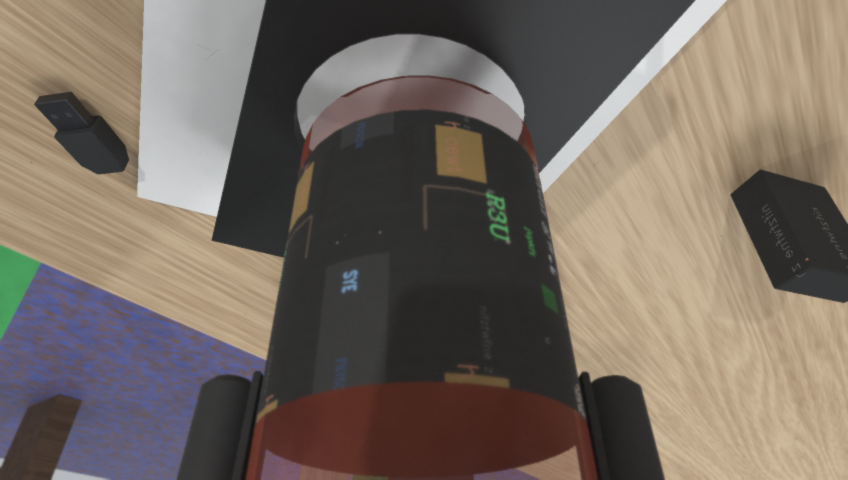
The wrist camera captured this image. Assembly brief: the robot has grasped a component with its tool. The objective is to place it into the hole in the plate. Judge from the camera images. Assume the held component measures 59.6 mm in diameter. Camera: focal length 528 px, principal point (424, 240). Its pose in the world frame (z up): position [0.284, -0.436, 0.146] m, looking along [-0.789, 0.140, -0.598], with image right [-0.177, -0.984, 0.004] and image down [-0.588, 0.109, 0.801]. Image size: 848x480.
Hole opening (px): (410, 138)
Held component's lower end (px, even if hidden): (418, 165)
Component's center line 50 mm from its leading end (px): (420, 341)
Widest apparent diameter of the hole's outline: 232 px
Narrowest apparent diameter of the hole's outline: 177 px
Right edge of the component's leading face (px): (523, 166)
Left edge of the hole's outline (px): (296, 137)
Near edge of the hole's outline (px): (411, 34)
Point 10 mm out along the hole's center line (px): (410, 164)
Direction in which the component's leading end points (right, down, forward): [-0.01, -0.81, 0.59]
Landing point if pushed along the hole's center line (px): (418, 139)

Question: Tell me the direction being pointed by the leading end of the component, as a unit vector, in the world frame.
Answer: [0.01, 0.01, -1.00]

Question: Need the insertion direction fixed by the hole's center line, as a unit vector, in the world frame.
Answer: [0.00, 0.00, -1.00]

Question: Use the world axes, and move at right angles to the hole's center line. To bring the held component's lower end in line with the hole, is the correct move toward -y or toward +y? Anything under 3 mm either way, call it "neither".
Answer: neither

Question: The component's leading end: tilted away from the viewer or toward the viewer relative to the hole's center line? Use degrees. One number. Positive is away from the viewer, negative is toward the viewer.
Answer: -1

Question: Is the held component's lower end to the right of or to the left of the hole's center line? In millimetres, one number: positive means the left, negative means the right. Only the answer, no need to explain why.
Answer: -2.2

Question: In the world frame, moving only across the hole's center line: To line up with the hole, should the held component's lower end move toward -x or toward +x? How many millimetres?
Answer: +x, 0.5 mm
